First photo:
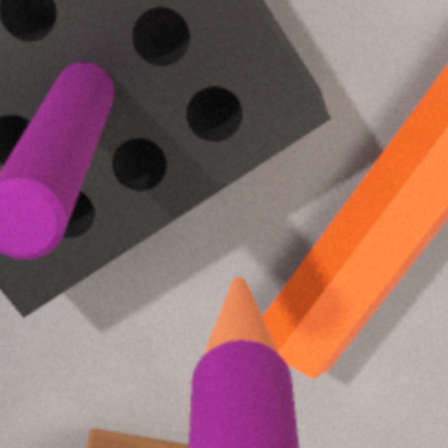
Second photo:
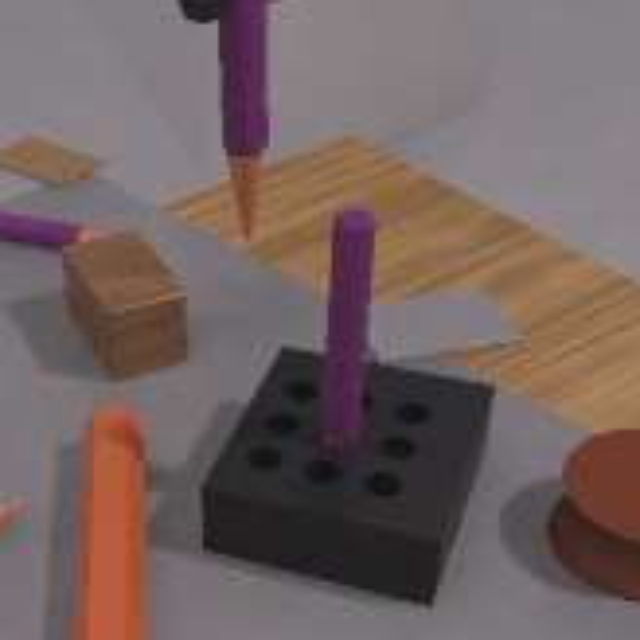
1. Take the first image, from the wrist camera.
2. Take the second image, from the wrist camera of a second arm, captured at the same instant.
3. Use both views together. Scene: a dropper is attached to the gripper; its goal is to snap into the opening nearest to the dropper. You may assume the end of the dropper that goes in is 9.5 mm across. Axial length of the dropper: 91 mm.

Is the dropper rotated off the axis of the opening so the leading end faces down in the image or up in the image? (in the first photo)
Up

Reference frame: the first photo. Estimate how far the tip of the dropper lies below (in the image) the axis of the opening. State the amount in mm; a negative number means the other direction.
3.6

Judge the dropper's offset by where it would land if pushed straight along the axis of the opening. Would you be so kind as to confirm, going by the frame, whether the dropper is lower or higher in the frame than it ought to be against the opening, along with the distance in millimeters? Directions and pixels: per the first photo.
Lower, 3.6 mm
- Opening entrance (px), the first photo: [214, 114]
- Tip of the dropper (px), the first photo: [239, 283]
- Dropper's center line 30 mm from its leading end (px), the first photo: [242, 416]
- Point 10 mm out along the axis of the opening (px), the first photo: [214, 129]
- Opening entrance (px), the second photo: [264, 458]
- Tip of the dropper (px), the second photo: [248, 237]
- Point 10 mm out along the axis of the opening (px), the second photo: [265, 430]
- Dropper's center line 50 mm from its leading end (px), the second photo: [242, 27]
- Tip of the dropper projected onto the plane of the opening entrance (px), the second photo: [247, 456]
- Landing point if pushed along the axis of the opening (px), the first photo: [233, 134]
